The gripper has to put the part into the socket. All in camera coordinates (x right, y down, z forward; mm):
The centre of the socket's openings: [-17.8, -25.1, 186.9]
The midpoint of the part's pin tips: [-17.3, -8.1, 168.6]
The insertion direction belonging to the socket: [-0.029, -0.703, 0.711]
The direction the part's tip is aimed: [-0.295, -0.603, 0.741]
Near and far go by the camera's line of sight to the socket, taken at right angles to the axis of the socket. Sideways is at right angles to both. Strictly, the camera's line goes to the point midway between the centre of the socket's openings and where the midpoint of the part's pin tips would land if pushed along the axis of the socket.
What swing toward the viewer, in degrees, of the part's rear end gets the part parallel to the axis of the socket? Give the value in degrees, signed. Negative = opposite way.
-7.3

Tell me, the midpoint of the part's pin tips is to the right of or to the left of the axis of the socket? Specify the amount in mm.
0.4 mm left

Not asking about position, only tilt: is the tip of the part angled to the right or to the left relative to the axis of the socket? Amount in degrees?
14.8 degrees left

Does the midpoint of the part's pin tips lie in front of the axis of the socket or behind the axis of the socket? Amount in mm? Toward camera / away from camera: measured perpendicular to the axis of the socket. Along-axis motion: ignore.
0.7 mm in front
